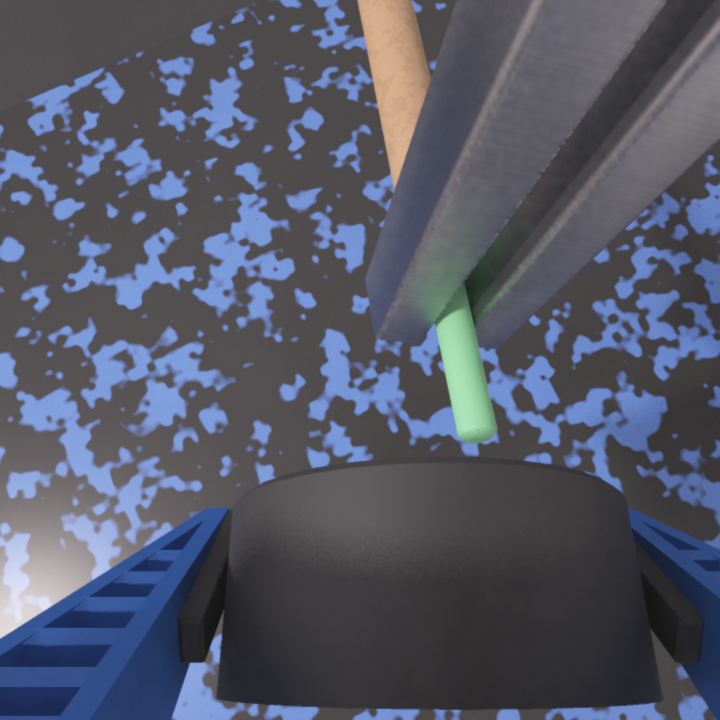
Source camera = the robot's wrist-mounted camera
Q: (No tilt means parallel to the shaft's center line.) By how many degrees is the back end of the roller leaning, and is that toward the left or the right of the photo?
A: 7°, toward the left.
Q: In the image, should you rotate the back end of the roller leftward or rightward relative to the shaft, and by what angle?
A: Rightward, 7°
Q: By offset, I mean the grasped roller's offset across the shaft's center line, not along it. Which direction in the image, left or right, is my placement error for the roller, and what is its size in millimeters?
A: Left, 8.2 mm
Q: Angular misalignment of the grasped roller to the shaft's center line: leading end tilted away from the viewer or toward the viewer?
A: away
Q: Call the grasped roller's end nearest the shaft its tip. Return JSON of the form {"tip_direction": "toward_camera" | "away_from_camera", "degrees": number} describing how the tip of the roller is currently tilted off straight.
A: {"tip_direction": "away_from_camera", "degrees": 6}
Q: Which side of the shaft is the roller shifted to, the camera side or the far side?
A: The camera side, 2.1 mm.
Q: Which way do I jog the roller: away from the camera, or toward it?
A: away
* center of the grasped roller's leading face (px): (423, 510)
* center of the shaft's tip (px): (479, 440)
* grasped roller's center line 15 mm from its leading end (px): (430, 648)
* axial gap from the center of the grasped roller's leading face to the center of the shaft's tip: 7.6 mm
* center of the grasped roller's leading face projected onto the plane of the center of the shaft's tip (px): (413, 448)
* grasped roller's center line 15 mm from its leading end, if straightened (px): (448, 647)
